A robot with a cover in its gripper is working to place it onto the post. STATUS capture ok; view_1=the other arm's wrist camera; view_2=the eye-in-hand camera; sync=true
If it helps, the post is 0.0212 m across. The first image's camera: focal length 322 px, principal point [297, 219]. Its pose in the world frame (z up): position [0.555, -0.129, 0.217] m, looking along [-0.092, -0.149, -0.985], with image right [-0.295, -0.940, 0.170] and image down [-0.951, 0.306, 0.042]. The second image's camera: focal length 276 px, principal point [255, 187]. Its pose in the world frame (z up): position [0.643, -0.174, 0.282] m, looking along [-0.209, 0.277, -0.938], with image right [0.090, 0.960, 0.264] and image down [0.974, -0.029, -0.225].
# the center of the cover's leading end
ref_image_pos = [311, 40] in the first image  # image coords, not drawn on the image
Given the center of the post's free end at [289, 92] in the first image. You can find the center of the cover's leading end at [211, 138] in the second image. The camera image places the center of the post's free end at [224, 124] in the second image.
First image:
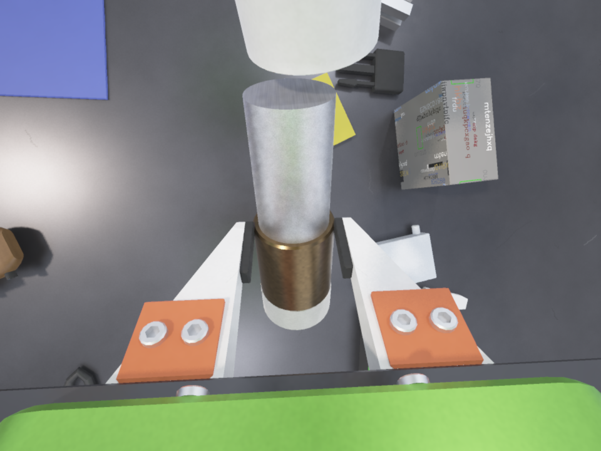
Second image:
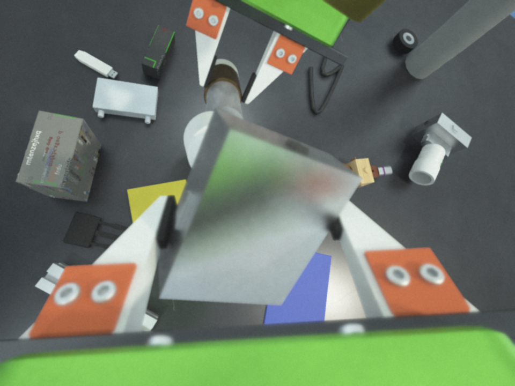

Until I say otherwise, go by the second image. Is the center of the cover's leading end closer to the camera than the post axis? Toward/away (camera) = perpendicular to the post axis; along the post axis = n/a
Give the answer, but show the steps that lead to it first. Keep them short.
The second image: leading end at [211, 138], post at [224, 124]
The first image: leading end at [311, 40], post at [289, 92]
Let g be the gap along the axis, d the offset away from the second image's camera, and s the offset to the right in the second image
s ≈ -7.0 mm
In the second image it looks 6.9 mm out along the axis: 0.46 g + 0.89 d + 0.04 s = 6.9
In the first image it looks 10.5 mm out along the axis: 0.95 g + 0.29 d - 0.11 s = 10.5
Solving: g = 9.2 mm, d = 3.3 mm
So: No
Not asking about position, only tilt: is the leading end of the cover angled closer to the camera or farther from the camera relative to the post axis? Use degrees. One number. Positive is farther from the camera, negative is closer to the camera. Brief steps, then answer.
Leading end at [211, 138]
50 mm back along its center line: [234, 182]
If it were straight, that would be at [210, 204]
The difference has a component of 17.8 px closer to the camera
At about 1.95 px/mm, that's 17.8 / 1.95 = 9.1 mm
Its rear end leans asin(9.1 / 50) = 10° that way, so its leading end points farther from the camera
So: 10
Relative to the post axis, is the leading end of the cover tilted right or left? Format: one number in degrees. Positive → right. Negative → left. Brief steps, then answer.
Leading end at [211, 138]
50 mm back along its center line: [234, 182]
If it were straight, that would be at [210, 204]
The difference has a component of 23.7 px right
At about 2.62 px/mm, that's 23.7 / 2.62 = 9.0 mm
Its rear end leans asin(9.0 / 50) = 10° that way, so its leading end points left
So: -10
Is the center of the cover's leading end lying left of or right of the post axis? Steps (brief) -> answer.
Leading end at [211, 138], post at [224, 124]
Gap along the axis ≈ 9.2 mm
Pushed straight on, it lands at [211, 130]
Its miss has a component of 12.8 px left
Scale that way ≈ 1.83 px/mm
Offset = 12.8 / 1.83 = 7.0 mm
So: Left
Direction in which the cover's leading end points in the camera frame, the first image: [0.11, 0.59, 0.80]
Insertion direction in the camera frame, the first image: [0.02, 0.77, 0.64]
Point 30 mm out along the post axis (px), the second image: [226, 155]
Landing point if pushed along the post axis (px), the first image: [311, 83]
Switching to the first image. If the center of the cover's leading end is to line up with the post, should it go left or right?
Left
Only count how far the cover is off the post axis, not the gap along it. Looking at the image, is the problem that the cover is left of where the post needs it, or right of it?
It's right of it.
